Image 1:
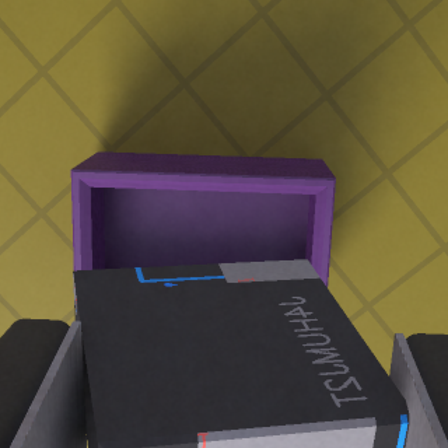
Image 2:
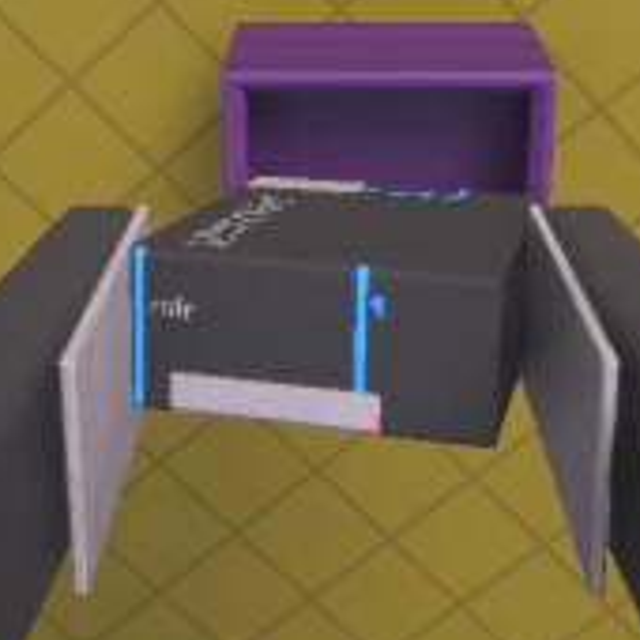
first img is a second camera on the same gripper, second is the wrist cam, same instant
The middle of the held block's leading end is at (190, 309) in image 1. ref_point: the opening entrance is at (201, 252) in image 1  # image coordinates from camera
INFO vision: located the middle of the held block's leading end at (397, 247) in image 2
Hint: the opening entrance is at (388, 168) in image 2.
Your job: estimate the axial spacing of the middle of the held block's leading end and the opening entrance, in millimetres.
34.8

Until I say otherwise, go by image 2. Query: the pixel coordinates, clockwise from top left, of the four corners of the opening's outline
(244, 96), (534, 96), (526, 237), (248, 237)

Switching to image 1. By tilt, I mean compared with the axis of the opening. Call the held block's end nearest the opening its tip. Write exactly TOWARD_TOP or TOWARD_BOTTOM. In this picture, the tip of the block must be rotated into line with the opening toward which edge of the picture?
TOWARD_BOTTOM

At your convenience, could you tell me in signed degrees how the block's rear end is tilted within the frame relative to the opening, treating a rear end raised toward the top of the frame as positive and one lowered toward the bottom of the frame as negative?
-12°

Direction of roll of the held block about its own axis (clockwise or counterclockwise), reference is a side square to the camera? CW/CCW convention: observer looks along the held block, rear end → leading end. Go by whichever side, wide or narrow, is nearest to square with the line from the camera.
clockwise

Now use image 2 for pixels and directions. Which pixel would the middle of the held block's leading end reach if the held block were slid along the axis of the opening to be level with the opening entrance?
(387, 157)

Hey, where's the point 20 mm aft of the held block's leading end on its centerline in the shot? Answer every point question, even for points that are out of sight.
(363, 283)

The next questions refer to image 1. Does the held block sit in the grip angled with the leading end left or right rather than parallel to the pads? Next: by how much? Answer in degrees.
14° left

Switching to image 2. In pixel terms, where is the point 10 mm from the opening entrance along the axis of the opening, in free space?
(390, 192)

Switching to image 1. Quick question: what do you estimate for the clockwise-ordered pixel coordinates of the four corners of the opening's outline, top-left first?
(88, 188), (316, 196), (308, 312), (91, 304)

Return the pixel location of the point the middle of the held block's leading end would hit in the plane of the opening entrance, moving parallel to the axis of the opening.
(201, 261)

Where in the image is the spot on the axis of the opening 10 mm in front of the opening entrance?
(198, 263)

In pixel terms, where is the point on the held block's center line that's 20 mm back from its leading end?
(215, 372)

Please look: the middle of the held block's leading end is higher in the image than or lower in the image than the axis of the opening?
lower
